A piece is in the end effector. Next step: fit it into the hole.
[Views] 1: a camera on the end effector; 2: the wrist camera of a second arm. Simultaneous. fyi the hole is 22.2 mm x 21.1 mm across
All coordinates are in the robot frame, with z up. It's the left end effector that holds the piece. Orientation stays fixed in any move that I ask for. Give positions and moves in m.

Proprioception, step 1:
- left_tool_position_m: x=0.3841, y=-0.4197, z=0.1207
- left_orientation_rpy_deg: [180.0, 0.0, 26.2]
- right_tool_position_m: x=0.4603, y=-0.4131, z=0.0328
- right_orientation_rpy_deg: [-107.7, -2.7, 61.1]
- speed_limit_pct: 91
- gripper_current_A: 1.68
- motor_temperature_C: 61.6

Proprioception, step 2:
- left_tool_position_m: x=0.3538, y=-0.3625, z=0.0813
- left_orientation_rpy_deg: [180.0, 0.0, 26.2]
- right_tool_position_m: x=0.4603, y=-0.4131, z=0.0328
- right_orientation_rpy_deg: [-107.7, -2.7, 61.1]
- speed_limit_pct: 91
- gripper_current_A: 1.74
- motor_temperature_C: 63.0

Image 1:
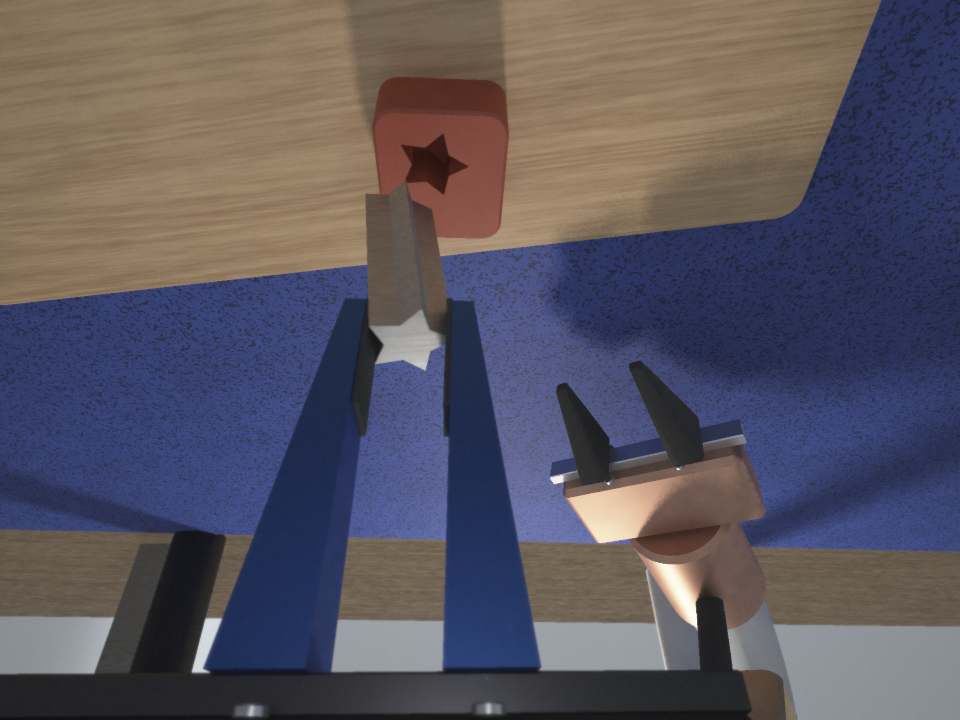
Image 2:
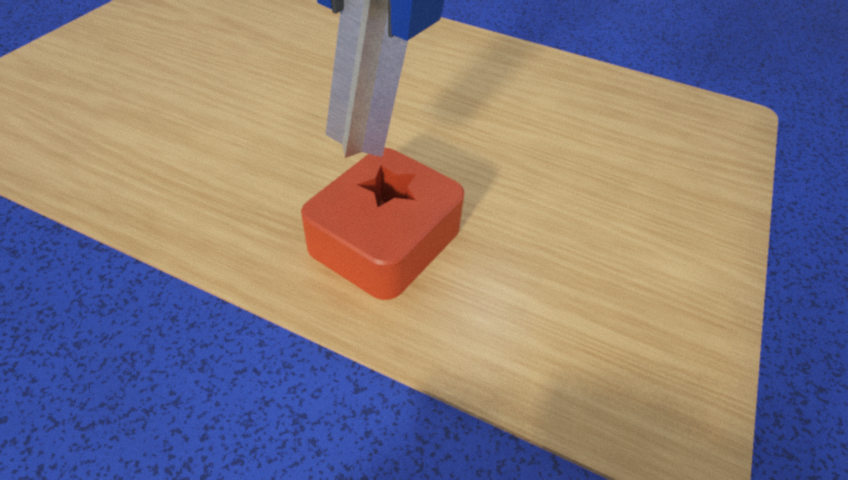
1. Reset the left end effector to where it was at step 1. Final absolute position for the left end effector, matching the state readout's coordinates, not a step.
x=0.3841, y=-0.4197, z=0.1207

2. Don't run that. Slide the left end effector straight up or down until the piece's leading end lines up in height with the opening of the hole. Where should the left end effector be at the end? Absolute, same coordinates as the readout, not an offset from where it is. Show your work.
Now at x=0.3538, y=-0.3625, z=0.0813
Move by x=0.0000, y=0.0000, z=-0.0175
x: 0.3538 + 0.0000 = 0.3538
y: -0.3625 + 0.0000 = -0.3625
z: 0.0813 - 0.0175 = 0.0638
So: x=0.3538, y=-0.3625, z=0.0638

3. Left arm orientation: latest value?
[180.0, 0.0, 26.2]
